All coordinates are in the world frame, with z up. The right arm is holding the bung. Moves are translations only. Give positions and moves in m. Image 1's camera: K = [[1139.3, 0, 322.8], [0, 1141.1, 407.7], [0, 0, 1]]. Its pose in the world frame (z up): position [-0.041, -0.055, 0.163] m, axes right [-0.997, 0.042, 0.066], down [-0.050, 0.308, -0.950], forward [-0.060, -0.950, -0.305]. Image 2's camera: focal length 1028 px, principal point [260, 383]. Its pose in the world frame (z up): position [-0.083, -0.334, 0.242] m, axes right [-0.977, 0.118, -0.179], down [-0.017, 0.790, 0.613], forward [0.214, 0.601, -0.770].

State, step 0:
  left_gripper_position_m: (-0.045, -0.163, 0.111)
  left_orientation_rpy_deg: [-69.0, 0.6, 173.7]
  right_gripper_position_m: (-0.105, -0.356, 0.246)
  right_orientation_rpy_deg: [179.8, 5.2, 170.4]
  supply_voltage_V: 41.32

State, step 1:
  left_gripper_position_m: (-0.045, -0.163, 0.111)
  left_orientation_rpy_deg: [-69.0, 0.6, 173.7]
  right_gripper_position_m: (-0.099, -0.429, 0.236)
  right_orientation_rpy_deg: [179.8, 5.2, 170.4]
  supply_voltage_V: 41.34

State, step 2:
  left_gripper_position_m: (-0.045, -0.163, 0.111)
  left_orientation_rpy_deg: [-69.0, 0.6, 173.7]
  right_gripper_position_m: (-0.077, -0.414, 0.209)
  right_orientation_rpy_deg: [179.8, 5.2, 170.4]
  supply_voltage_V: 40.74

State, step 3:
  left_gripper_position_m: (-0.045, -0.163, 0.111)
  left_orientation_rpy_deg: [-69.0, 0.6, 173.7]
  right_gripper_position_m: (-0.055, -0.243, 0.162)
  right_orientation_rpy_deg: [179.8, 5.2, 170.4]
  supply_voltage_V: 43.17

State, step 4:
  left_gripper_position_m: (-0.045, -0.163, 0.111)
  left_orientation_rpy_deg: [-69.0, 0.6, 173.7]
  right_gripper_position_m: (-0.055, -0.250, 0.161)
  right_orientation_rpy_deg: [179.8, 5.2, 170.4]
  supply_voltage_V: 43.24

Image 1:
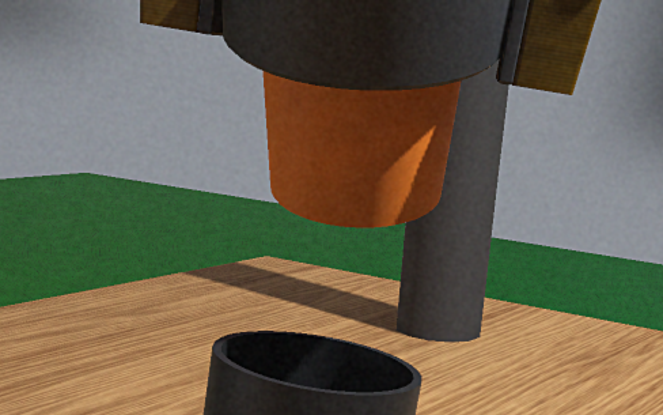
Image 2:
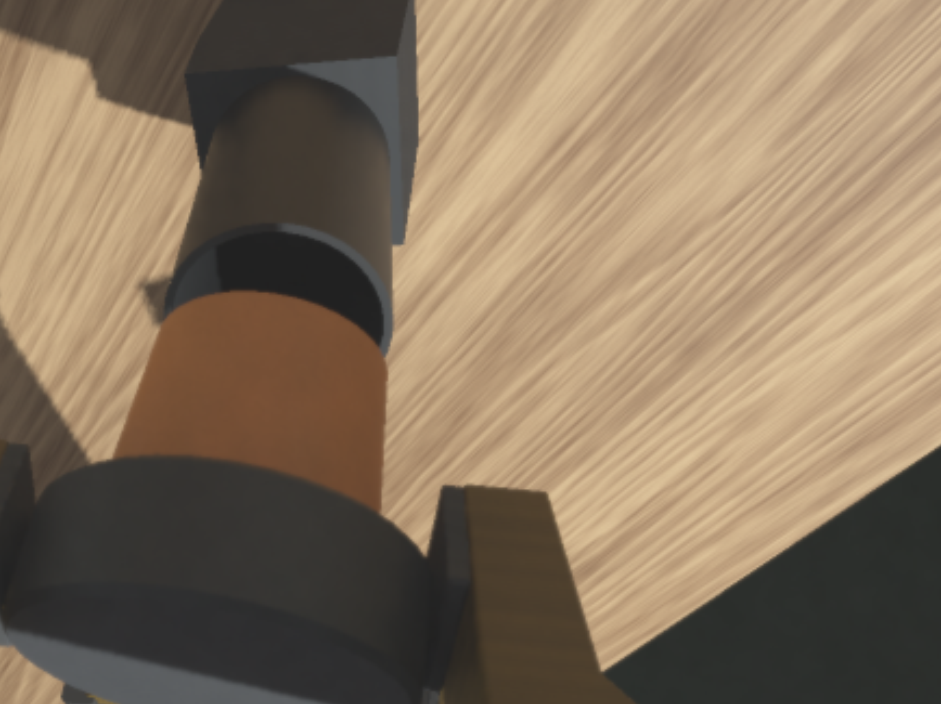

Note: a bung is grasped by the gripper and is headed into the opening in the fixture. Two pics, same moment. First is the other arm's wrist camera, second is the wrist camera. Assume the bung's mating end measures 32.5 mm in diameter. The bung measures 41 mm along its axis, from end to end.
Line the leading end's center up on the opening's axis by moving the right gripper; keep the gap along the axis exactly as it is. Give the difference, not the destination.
(0.003, 0.013, 0.000)
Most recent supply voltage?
43.24 V
